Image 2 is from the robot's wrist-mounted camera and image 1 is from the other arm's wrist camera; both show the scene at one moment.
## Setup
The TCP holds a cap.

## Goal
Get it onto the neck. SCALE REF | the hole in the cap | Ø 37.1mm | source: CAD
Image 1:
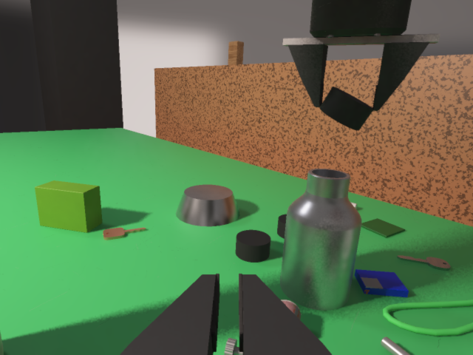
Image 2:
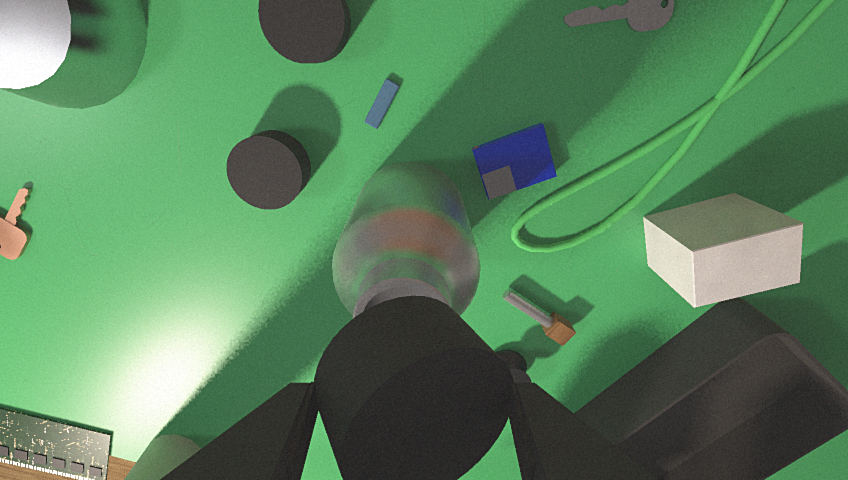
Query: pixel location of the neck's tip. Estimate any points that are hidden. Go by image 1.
[329, 173]

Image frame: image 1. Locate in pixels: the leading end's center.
[339, 118]

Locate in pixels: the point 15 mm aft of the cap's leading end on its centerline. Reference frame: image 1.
[348, 104]

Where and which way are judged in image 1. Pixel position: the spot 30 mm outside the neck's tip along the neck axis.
[333, 140]

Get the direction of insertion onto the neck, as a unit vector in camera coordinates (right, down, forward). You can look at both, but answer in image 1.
[-0.05, 0.96, 0.27]

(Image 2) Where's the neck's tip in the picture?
[402, 323]

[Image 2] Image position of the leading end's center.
[395, 367]

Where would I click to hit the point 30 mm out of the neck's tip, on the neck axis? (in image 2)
[399, 379]

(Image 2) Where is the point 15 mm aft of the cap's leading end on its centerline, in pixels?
[421, 409]

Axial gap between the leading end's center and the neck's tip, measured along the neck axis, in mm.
47.0 mm

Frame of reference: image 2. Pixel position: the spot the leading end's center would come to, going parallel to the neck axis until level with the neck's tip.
[402, 278]

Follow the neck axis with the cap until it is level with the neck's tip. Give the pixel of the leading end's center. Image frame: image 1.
[332, 169]

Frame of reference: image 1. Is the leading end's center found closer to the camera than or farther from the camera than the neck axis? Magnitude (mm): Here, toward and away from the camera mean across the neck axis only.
18.2 mm farther

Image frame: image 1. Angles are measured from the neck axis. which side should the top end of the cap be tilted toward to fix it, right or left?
left

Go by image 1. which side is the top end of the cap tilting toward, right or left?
right

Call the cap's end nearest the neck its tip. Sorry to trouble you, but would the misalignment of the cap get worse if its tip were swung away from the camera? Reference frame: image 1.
Yes
